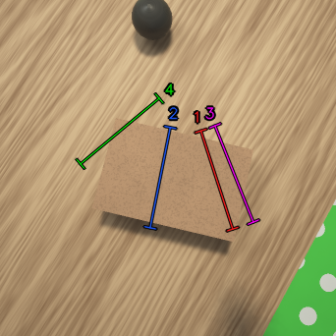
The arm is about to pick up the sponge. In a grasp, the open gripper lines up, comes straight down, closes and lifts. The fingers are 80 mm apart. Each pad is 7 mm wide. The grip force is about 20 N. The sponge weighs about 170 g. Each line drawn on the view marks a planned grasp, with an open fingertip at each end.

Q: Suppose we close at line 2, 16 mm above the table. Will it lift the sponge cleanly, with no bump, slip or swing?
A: Yes.
